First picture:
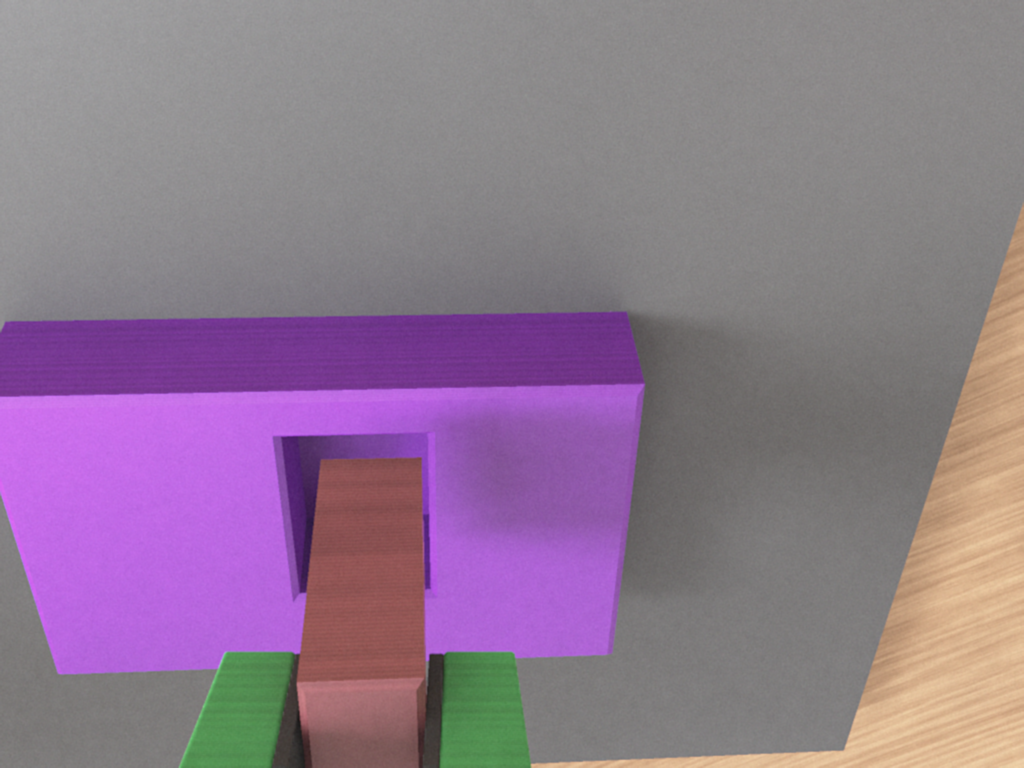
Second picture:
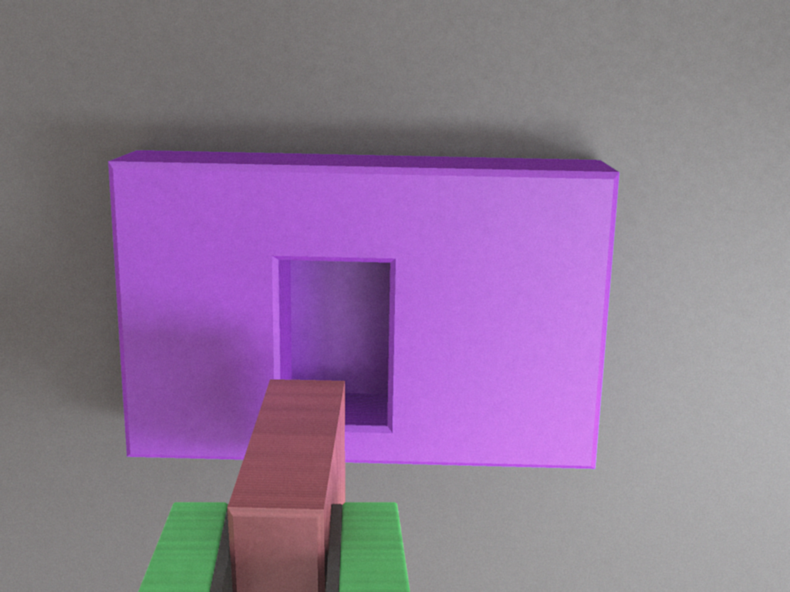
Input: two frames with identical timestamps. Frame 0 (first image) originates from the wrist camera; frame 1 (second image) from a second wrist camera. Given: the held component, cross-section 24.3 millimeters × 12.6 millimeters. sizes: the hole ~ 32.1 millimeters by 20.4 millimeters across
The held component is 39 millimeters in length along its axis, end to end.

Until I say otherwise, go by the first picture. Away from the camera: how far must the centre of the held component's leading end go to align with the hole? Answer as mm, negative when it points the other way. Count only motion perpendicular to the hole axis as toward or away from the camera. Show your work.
The first picture: tip at (375, 529), hole at (360, 522)
The second picture: tip at (309, 440), hole at (333, 346)
Let g be the gap along the axis, d the offset away from the first picture's camera, and s the offset to the right in the first picture
s ≈ 2.2 mm
In the first picture it looks 0.9 mm out along the axis: 0.7 g + 0.71 d - 0.01 s = 0.9
In the second picture it looks 16.9 mm out along the axis: 0.33 g - 0.93 d + 0.16 s = 16.9
Solving: g = 14.2 mm, d = -12.7 mm
Answer: +12.7
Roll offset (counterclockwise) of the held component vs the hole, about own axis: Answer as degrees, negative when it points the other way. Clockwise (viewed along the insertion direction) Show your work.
Across its tip, its midline runs from (333, 530) to (417, 528)
Matched to the hole, that would run from (333, 530) to (417, 528)
So it's rolled about 0°
Answer: 0
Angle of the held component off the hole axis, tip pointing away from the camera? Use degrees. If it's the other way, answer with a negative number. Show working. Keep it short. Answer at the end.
If it were straight, the held component would be seen about 45° from end-on
It's seen about 39° from end-on
Its tail end leans 45 - 39 = 6° closer to the camera, so its tip points farther from the camera
Answer: +6
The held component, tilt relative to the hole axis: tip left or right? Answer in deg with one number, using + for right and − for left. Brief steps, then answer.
Tip at (375, 529)
30 mm back along its center line: (368, 701)
If it were straight, that would be at (369, 719)
The difference has a component of 2.0 px left
At about 9.02 px/mm, that's 2.0 / 9.02 = 0.2 mm
Its tail end leans asin(0.2 / 30) = 0° that way
Answer: 0
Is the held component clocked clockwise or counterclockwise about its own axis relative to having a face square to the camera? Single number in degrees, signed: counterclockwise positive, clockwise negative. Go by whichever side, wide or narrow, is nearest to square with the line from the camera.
+4
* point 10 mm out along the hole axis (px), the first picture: (357, 572)
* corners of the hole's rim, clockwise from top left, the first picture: (280, 441), (427, 437), (430, 594), (299, 598)
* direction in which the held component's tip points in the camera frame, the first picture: [-0.07, -0.53, 0.84]
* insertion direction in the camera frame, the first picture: [-0.07, -0.62, 0.79]
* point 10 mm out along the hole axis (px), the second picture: (328, 364)
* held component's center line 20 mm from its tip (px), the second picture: (295, 506)
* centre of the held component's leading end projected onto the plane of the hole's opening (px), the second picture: (317, 409)
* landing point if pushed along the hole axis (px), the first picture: (377, 457)
